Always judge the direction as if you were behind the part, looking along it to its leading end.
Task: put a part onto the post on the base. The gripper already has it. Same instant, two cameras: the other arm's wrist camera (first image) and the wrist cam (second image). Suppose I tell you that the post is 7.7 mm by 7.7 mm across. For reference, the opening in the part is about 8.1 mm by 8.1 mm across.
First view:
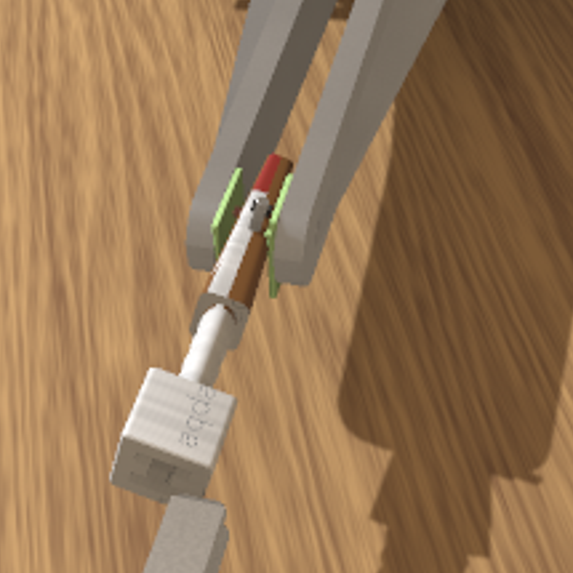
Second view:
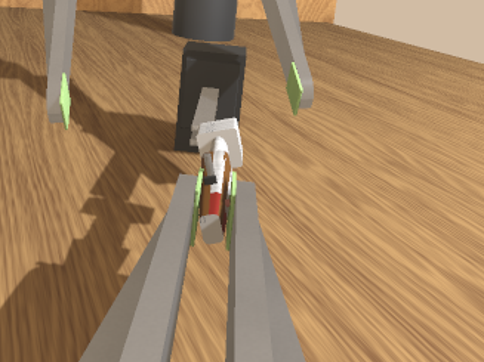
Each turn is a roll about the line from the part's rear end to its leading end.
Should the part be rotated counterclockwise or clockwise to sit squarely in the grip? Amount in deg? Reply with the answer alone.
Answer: clockwise, 16.7°
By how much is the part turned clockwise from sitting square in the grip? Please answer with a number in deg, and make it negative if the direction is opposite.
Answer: -16.7
